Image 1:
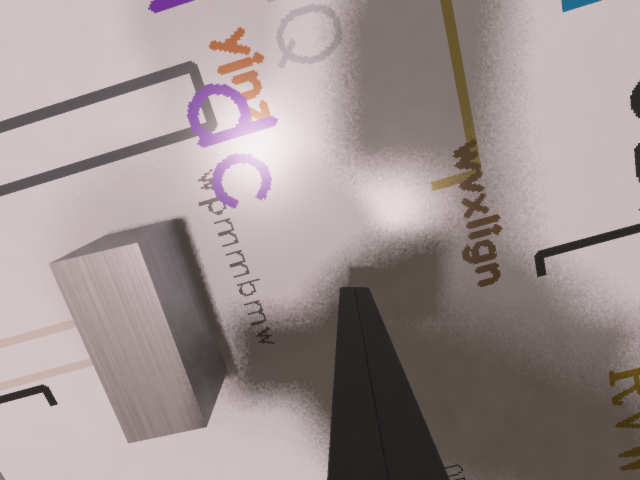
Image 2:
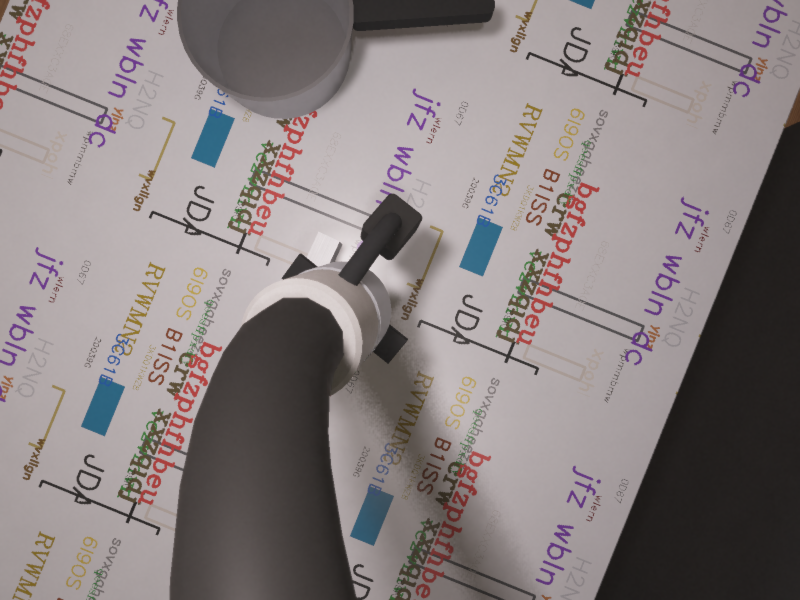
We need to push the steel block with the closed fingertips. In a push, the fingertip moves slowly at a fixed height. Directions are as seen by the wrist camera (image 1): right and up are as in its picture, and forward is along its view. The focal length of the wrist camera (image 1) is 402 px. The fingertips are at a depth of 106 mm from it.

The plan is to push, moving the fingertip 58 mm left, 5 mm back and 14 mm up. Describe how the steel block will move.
It slides, and turns counterclockwise by about 25° (seen from above).

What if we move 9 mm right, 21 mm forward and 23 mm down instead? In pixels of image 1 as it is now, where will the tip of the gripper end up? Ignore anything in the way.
(377, 358)
